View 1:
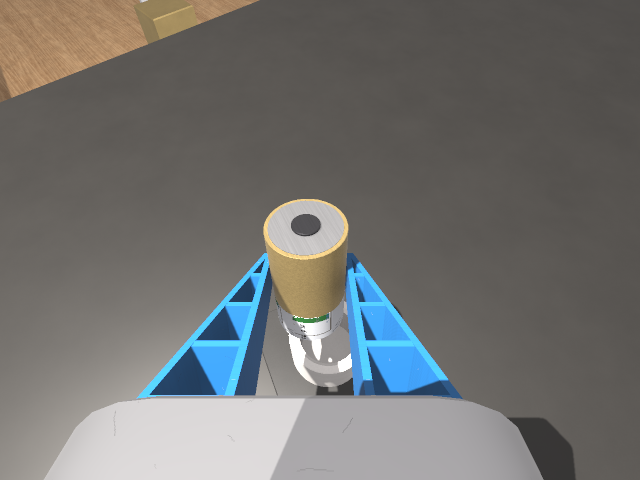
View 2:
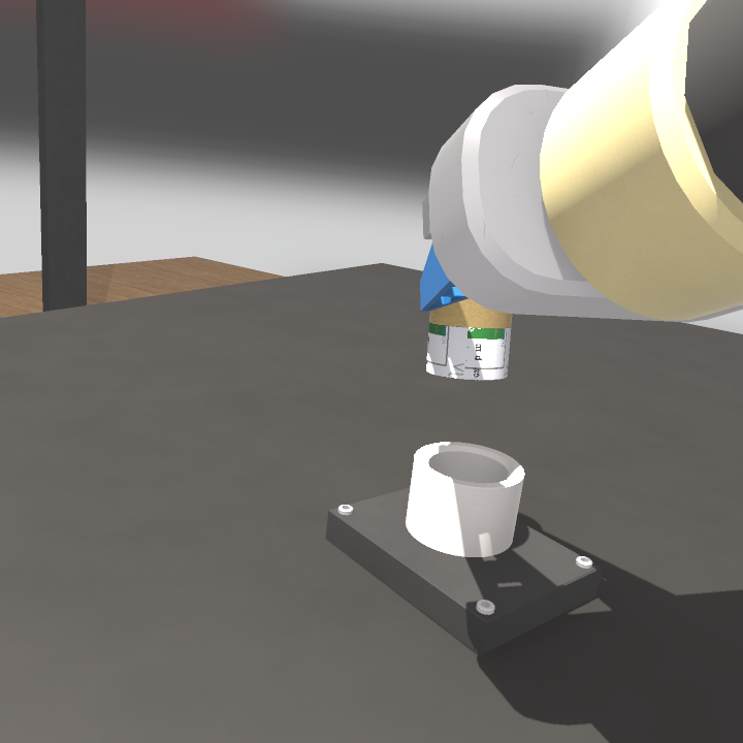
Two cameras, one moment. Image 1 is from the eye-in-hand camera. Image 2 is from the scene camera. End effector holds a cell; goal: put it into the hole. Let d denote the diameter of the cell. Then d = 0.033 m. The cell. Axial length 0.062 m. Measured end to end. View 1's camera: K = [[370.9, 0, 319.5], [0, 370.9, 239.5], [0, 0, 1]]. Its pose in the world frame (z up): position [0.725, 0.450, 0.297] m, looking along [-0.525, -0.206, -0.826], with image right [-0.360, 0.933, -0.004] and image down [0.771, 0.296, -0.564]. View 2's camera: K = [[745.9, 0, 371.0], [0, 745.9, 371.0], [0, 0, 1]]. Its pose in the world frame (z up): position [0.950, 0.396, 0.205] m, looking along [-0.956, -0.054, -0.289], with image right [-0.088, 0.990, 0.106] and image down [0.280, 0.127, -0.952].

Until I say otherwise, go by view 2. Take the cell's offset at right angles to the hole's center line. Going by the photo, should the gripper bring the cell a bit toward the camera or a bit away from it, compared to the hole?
A bit away from the camera, 7.4 mm.
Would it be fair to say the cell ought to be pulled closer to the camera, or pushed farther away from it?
pushed
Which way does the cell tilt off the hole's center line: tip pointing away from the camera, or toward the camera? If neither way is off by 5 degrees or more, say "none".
toward
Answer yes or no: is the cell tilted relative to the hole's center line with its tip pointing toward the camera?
yes
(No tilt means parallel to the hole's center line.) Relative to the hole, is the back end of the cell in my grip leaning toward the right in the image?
No
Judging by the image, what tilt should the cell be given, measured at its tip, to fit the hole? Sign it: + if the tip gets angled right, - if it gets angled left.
-4.3°
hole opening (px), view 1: (328, 333)
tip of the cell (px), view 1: (310, 310)
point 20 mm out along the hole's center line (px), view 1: (328, 320)
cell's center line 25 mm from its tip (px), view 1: (309, 281)
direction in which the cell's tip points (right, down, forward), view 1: [0.01, 0.68, 0.73]
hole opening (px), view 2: (469, 463)
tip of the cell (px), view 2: (466, 373)
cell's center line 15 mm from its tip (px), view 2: (468, 337)
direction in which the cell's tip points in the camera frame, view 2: [-0.05, 0.99, 0.15]
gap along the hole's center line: 41.7 mm
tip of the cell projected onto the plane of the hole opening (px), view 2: (452, 467)
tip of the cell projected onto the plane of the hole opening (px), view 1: (312, 339)
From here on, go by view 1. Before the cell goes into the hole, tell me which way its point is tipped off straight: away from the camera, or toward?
Toward
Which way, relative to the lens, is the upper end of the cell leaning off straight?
Away from the lens
